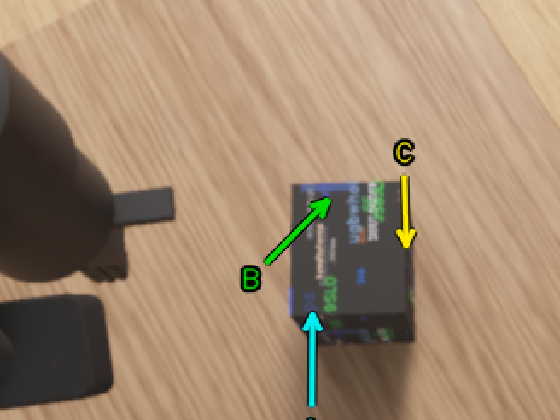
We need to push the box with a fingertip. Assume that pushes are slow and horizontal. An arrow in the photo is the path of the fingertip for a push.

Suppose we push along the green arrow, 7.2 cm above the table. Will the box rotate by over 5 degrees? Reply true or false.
true
